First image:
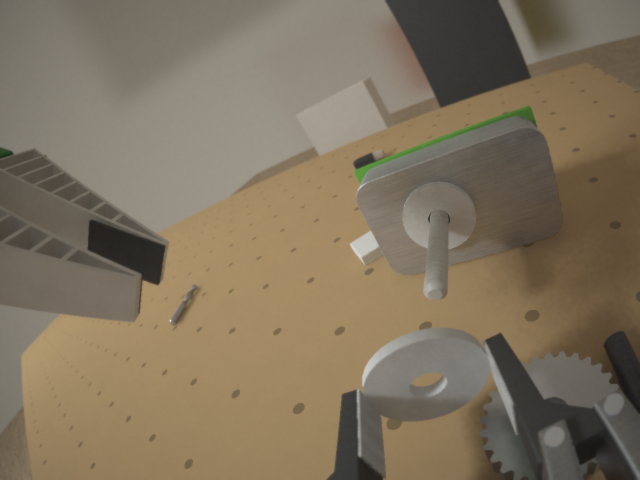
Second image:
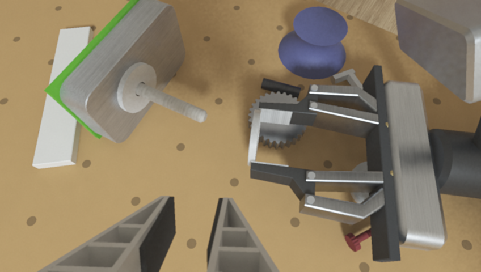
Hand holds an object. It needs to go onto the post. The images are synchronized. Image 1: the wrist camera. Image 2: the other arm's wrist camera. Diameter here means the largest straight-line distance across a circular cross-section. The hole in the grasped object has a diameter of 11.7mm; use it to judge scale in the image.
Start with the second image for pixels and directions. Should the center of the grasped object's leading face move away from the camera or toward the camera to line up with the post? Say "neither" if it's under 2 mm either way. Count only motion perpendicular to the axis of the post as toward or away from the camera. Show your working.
The second image: leading end at [251, 137], post at [205, 117]
The first image: leading end at [425, 374], post at [435, 294]
Let g be the gap along the axis, d the offset away from the second image's camera, and s the offset downward in the second image
s ≈ -0.1 mm
In the second image it looks 34.8 mm out along the axis: 0.94 g + 0.33 d = 34.8
In the first image it looks -0.4 mm across the axis (right is positive): 0.71 d - 0.71 s = -0.4
Solving: g = 37.3 mm, d = -0.7 mm
So: neither
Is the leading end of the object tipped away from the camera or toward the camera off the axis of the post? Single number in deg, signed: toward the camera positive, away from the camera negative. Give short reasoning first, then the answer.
If it were straight, the object would be seen about 81° from end-on
It's seen about 87° from end-on
Its rear end leans 87 - 81 = 6° away from the camera, so its leading end points toward the camera
So: +6
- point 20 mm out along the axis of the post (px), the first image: [431, 334]
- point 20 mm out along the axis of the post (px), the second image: [229, 128]
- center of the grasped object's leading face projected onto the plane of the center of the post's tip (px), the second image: [205, 117]
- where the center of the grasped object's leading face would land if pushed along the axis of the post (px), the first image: [434, 293]
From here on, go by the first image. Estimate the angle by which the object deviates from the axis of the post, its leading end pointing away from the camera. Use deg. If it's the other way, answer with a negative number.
+8
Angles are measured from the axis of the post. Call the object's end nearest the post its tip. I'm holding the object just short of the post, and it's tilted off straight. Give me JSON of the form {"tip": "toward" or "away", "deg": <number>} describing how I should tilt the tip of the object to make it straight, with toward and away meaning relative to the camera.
{"tip": "toward", "deg": 8}
